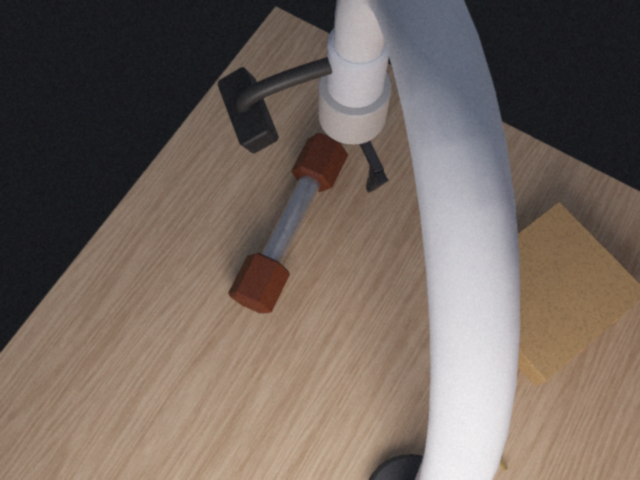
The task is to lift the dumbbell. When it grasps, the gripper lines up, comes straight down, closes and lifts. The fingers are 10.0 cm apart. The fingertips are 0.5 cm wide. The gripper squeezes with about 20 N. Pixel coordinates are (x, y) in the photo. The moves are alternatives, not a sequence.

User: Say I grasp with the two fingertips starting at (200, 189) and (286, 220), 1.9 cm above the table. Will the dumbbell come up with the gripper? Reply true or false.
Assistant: false

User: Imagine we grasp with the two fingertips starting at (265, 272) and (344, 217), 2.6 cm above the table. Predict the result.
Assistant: A finger hits the dumbbell on the way in.
